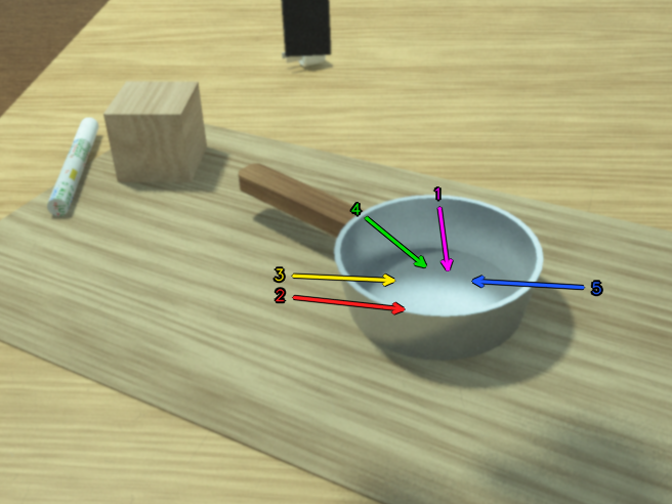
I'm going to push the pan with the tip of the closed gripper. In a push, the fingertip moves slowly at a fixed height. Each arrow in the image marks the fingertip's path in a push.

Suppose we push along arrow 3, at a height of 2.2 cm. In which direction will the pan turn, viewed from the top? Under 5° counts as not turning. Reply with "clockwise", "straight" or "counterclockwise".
counterclockwise
